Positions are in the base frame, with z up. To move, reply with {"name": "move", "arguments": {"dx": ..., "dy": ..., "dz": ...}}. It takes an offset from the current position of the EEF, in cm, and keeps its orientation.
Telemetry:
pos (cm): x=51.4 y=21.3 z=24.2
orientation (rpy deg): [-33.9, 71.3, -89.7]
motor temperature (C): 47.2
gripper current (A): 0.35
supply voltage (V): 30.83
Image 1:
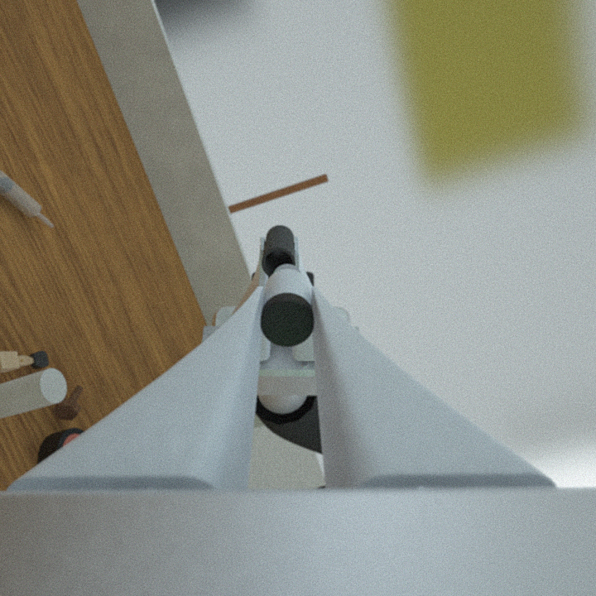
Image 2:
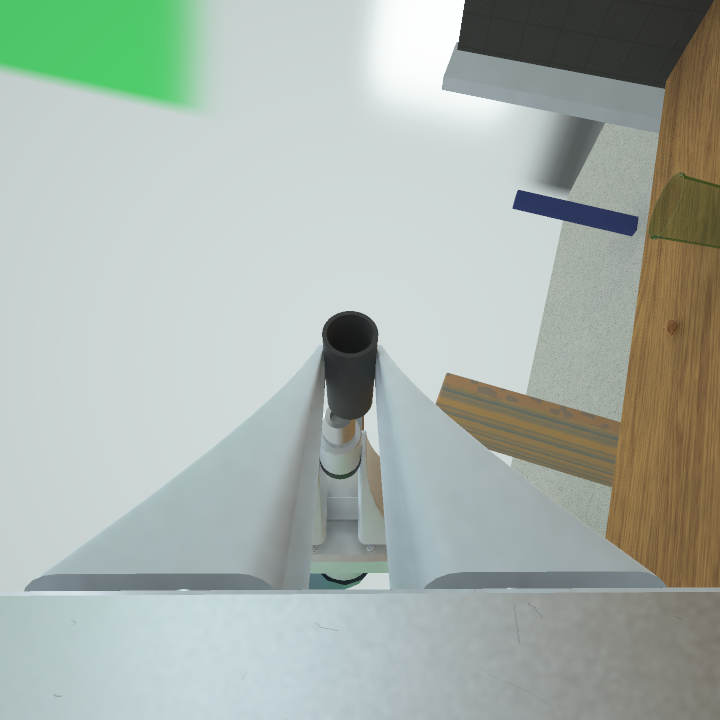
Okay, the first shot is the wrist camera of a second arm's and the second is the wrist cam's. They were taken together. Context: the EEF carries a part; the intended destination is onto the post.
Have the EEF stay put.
{"name": "move", "arguments": {"dx": 0.0, "dy": 0.0, "dz": 0.0}}
